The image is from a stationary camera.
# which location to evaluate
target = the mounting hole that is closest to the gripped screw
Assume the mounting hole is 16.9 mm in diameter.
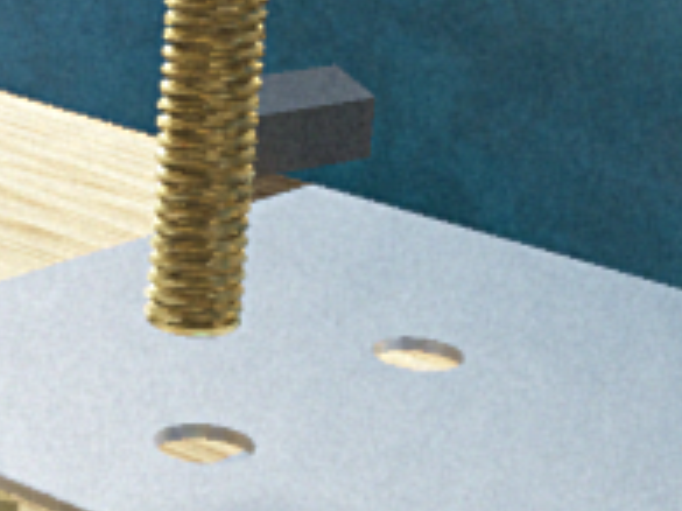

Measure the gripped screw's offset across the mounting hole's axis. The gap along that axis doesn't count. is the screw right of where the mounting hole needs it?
no
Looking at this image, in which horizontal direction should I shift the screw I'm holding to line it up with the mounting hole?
To the right.
